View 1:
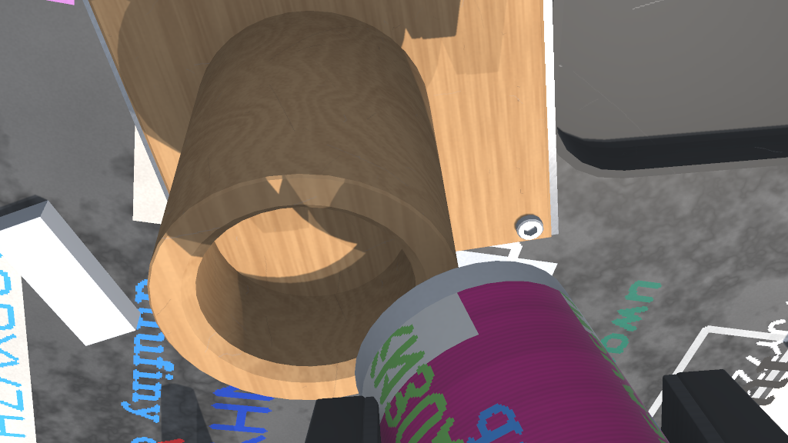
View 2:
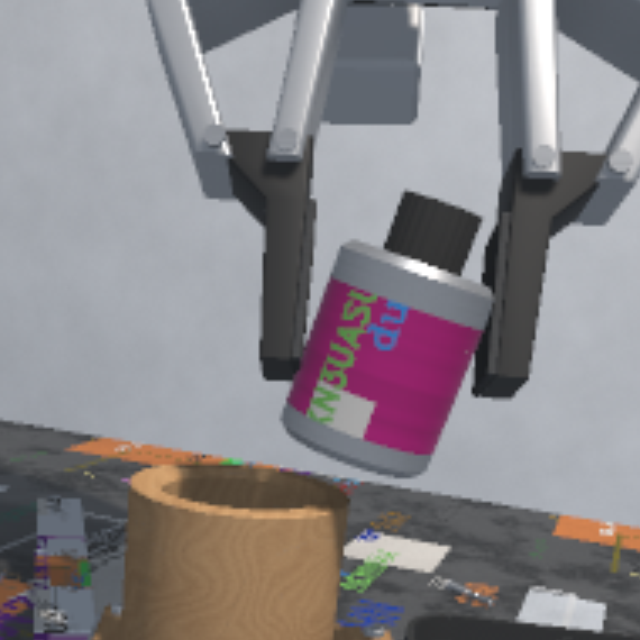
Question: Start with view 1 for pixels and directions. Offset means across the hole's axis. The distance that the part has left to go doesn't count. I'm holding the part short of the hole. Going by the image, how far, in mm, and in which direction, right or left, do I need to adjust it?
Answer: 23.5 mm, left

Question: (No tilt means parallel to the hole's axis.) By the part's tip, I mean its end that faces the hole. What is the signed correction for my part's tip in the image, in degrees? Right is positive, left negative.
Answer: 13°
